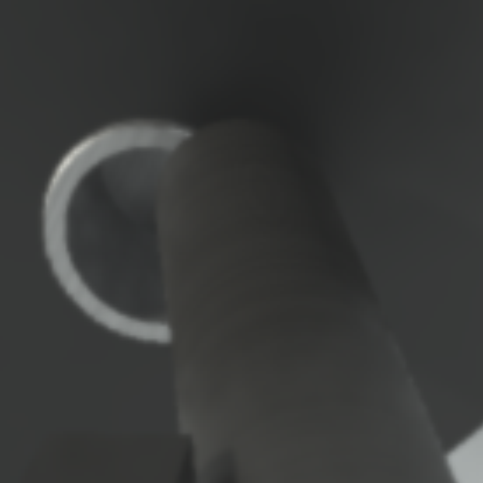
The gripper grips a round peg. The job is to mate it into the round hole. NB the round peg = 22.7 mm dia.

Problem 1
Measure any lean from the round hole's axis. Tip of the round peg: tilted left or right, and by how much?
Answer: Left by 7°

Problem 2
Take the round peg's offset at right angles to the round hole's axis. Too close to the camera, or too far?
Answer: Too close.

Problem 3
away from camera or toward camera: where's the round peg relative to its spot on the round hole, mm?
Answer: toward camera, 8 mm

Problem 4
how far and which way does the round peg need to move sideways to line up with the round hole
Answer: 10 mm left

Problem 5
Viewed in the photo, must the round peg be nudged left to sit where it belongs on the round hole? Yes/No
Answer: Yes
